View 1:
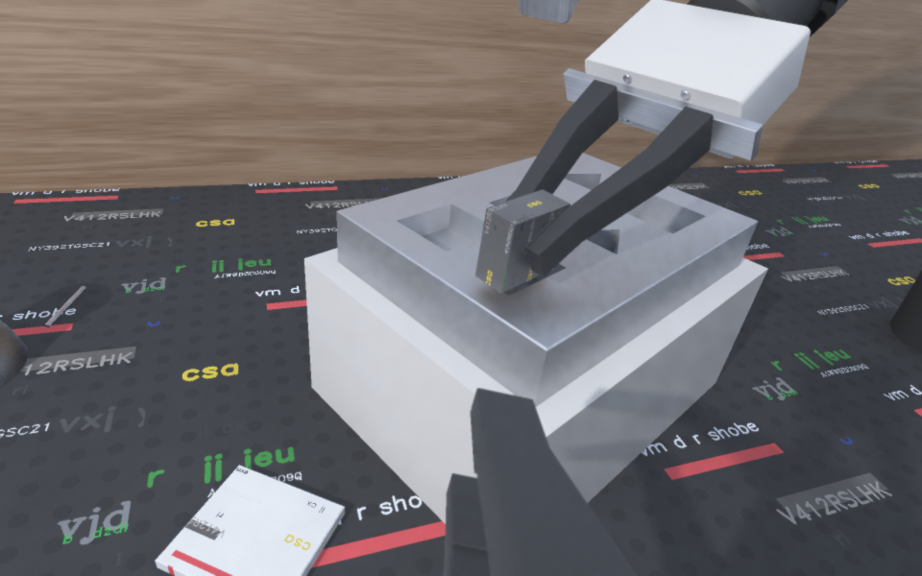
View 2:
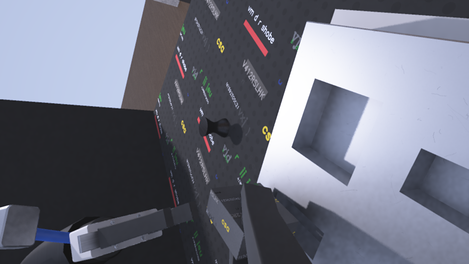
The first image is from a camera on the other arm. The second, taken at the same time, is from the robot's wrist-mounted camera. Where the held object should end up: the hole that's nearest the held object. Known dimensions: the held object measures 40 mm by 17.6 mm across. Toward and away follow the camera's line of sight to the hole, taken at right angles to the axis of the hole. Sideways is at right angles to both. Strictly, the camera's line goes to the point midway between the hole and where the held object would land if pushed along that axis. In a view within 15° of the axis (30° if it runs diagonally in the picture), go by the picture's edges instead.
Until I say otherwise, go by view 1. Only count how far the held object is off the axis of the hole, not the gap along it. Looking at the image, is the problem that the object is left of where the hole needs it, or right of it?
It's left of it.

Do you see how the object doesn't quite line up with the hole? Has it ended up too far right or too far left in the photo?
It's ended up too far left.

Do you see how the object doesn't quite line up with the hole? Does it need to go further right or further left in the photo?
It needs to go further right.

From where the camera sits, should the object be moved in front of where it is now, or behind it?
behind

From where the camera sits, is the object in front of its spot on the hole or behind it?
in front

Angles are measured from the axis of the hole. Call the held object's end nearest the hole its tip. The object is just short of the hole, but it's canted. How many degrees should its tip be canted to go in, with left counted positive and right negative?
-1.7°
